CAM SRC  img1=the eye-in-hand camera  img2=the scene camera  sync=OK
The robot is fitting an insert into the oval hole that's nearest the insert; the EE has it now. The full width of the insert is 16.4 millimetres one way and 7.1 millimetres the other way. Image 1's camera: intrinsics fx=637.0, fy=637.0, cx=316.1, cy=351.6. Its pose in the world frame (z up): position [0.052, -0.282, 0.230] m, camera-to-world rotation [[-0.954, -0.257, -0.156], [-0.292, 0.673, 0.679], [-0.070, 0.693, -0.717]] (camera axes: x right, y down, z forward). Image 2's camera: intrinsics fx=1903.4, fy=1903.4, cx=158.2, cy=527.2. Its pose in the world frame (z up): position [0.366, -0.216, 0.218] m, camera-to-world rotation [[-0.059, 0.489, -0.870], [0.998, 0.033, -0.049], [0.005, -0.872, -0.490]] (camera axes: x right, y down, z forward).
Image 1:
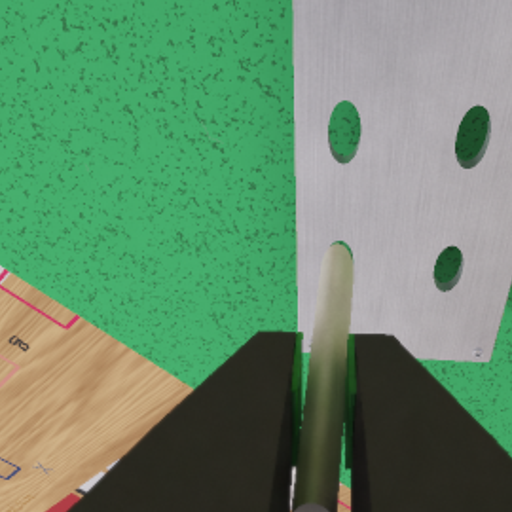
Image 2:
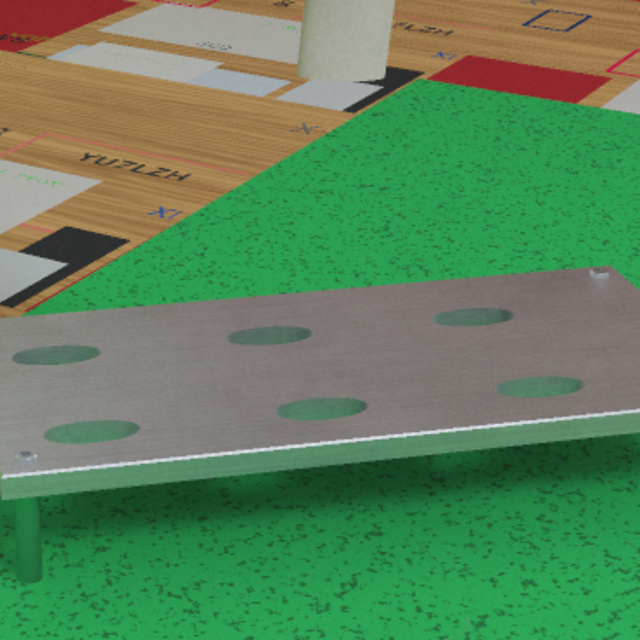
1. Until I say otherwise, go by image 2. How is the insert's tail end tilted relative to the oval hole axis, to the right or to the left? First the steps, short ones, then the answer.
Tip at (340, 75)
10 mm back along its center line: (347, 19)
If it were straight, that would be at (343, 19)
The difference has a component of 3.8 px to the right
At about 5.74 px/mm, that's 3.8 / 5.74 = 0.7 mm
Its tail end leans asin(0.7 / 10) = 4° that way, so its tip points to the left
So: Right

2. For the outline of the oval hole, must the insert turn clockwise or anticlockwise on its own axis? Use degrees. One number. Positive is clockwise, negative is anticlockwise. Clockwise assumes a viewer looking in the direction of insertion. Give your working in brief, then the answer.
Across its tip, its midline runs from (297, 75) to (383, 75)
Matched to the oval hole, that would run from (297, 75) to (383, 75)
So it's rolled about 0°
So: 0
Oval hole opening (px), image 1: (344, 133)
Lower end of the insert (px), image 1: (337, 274)
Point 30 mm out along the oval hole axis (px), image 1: (339, 187)
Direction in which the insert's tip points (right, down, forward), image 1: [0.08, -0.74, 0.67]
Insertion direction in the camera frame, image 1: [0.07, -0.69, 0.72]
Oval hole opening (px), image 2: (321, 408)
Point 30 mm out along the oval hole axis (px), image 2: (328, 263)
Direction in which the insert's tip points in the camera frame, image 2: [-0.07, 0.87, 0.49]
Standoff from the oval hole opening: 65.0 mm
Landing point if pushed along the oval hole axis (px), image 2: (323, 406)
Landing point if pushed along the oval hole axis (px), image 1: (347, 136)

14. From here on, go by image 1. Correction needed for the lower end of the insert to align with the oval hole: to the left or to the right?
Left

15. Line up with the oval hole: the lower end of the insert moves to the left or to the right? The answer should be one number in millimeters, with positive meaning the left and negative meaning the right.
1.0
